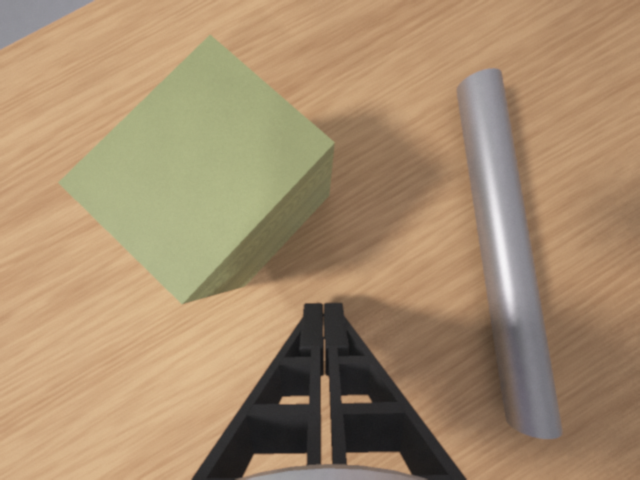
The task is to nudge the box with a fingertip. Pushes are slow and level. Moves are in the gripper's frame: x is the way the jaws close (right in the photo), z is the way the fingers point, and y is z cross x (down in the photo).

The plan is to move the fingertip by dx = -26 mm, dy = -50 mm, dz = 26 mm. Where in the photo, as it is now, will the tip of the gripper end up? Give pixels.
(269, 200)

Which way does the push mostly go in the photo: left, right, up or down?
up

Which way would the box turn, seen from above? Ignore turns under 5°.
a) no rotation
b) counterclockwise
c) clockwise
b

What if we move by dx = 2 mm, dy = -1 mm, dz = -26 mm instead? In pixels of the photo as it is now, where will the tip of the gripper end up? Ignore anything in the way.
(330, 356)

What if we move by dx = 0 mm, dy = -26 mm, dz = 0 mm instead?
(322, 266)
